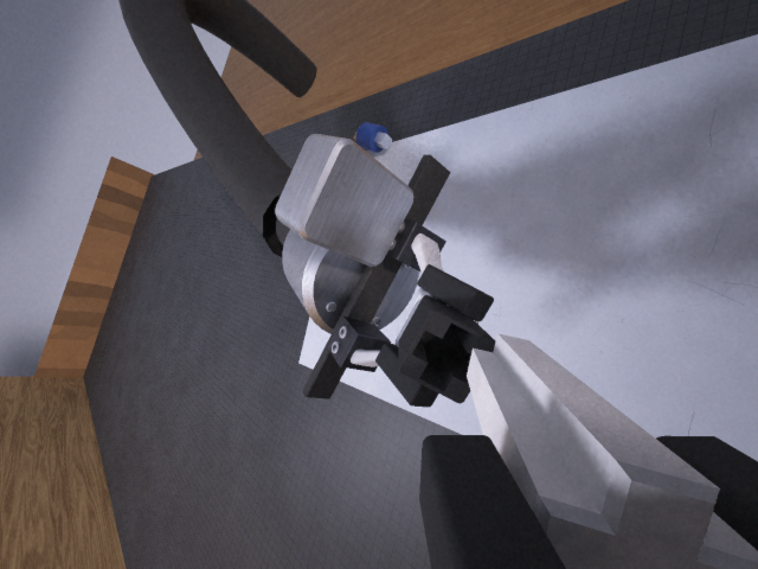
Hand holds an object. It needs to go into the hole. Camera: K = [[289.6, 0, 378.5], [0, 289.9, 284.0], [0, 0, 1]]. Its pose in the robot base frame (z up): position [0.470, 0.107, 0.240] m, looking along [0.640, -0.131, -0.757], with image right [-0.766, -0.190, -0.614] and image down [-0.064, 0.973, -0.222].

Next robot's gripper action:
Tilt the object's back end 8 degrees right and 4 degrees down in the image, pivoting on its tip. Twist it 17 degrees clockwise, as seen from its back end. Shift the object 15.3 mm left and 1.4 mm up in the image. Then guide it straight in.

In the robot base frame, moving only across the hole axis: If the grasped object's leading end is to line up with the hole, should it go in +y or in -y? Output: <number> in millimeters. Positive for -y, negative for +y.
-1.3

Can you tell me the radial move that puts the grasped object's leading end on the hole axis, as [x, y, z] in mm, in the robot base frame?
[12.3, 1.3, 9.1]

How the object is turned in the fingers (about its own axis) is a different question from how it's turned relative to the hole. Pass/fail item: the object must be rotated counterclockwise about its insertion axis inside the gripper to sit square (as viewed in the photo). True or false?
True

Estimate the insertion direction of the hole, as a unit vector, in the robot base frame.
[0.59, -0.26, -0.76]

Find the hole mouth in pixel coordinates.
x=447, y=357

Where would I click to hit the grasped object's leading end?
x=504, y=369

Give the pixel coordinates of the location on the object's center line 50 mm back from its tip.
x=604, y=518

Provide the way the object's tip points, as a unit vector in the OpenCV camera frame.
[0.20, -0.05, 0.98]

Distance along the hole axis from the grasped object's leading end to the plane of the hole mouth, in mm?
4.1 mm

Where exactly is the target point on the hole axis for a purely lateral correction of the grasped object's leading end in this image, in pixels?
x=450, y=363

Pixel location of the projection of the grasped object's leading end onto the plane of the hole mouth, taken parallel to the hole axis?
x=499, y=363
